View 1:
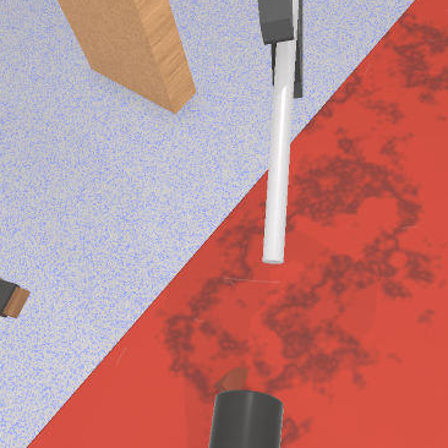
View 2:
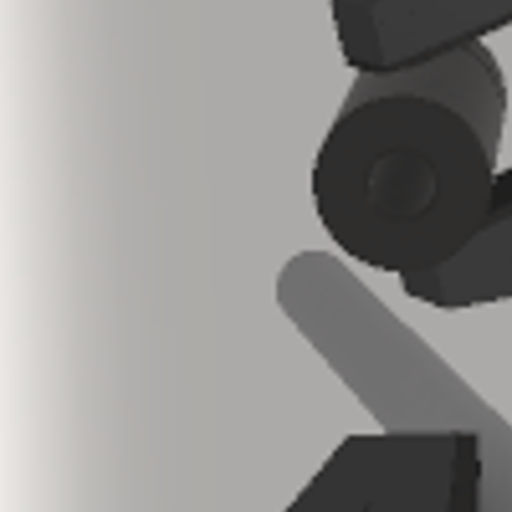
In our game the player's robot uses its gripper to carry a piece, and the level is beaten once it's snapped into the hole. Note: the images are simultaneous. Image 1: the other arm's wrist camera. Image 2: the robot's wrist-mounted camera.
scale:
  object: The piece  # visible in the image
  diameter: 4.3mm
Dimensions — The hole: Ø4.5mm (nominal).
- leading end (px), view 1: (272, 261)
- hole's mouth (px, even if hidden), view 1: (249, 399)
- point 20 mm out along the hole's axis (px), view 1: (260, 299)
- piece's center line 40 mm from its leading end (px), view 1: (284, 78)
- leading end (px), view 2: (312, 287)
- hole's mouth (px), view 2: (401, 185)
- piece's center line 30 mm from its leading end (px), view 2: (451, 434)
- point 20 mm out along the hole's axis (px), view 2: (377, 260)
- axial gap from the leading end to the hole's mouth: 29.8 mm
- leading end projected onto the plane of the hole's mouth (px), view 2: (360, 170)
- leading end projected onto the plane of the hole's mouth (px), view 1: (258, 404)

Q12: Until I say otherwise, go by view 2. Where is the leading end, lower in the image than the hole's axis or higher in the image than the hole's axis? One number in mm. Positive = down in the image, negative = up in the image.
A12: -1.0

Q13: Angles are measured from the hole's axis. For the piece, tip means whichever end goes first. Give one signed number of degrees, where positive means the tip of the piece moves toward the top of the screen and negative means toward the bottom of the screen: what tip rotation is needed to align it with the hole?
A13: 2

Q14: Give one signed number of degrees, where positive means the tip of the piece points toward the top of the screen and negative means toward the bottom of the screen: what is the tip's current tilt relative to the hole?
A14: -2

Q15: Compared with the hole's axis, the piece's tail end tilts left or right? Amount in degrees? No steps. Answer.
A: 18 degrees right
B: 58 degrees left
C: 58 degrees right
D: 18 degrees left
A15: A

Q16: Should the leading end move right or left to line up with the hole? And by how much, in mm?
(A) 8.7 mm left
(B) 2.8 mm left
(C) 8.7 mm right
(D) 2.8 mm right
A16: D

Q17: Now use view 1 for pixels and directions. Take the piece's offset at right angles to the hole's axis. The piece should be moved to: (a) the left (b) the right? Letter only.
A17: a
